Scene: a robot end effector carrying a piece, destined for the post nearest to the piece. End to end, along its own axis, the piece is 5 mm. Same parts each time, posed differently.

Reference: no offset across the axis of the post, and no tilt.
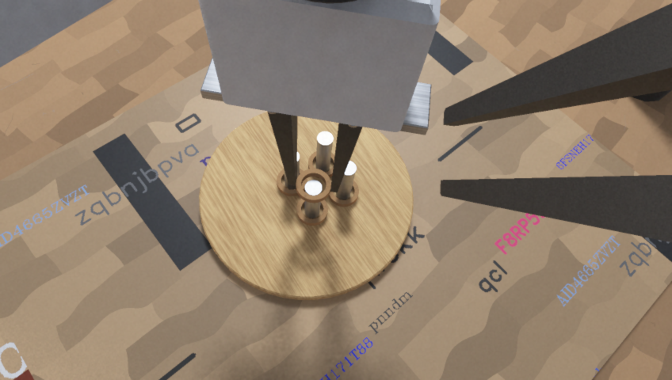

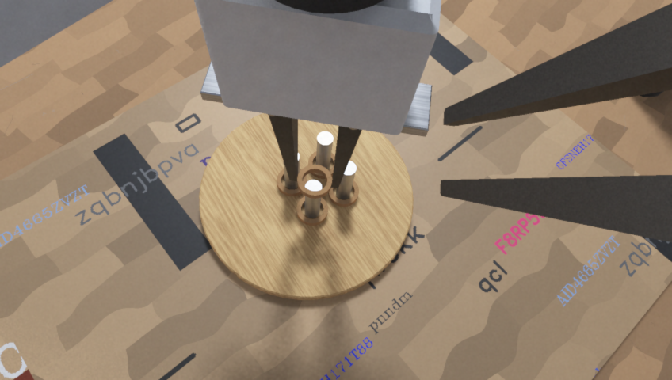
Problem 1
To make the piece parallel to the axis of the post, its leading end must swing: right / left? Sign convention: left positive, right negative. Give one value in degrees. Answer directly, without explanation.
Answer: 0
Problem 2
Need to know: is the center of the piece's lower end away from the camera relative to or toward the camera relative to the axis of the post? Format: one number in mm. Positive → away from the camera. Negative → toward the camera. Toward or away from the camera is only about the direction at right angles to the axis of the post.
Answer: 2.8
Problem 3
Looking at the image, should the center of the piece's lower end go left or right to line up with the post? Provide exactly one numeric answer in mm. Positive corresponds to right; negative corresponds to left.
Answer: -0.5

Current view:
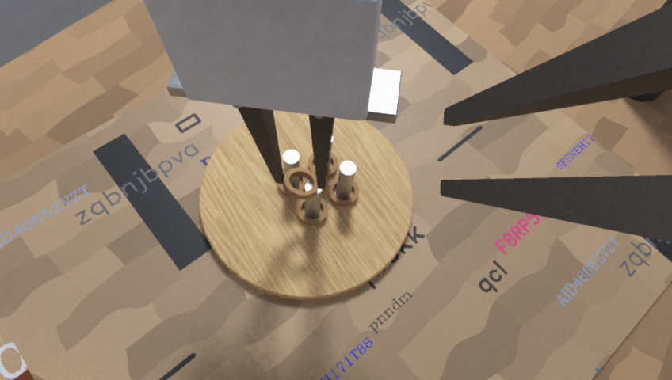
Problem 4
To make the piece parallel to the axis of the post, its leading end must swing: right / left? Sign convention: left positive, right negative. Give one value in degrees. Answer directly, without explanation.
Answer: -11
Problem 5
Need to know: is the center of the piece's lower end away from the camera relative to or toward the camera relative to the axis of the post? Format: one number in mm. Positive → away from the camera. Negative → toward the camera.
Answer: -0.6
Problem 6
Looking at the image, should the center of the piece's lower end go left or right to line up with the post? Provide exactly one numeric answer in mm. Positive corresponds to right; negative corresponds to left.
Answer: 8.2

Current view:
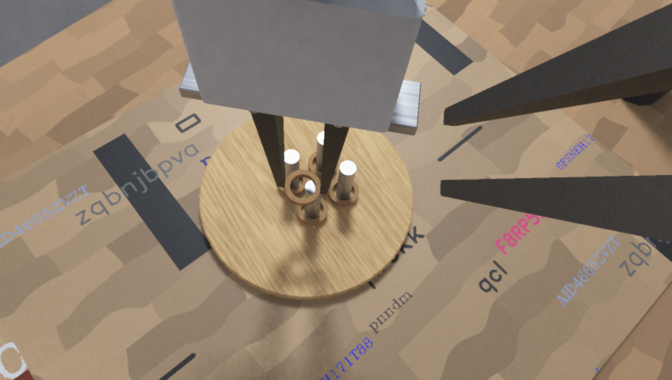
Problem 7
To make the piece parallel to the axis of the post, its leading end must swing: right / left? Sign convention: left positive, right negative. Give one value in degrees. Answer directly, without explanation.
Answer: -3
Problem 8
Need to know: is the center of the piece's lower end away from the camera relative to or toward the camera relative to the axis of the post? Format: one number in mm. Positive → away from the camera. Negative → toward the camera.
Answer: -4.6
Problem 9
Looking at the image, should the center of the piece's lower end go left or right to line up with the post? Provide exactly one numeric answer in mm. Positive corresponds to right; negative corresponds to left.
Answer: 6.7
